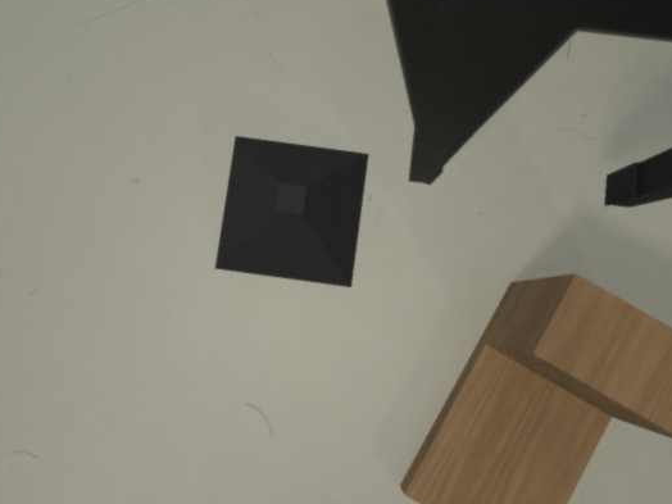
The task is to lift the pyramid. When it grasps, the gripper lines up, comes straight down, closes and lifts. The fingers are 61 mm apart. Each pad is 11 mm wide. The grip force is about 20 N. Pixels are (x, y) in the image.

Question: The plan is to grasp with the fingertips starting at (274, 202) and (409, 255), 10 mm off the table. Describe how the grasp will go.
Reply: A finger hits the pyramid on the way in.
